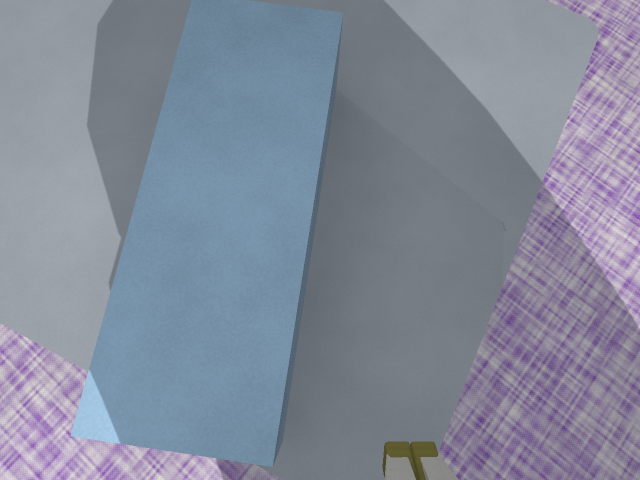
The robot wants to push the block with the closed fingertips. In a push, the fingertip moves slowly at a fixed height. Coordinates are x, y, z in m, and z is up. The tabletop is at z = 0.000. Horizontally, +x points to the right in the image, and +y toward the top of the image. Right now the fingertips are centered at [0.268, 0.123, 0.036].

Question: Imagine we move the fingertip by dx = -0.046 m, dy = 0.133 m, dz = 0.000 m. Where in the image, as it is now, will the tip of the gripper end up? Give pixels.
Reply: [266, 65]

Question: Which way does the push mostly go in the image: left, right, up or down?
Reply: up

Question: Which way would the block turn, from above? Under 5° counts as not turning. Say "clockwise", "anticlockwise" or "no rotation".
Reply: anticlockwise

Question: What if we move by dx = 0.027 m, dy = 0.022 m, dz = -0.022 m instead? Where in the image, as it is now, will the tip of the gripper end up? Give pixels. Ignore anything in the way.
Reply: [467, 375]
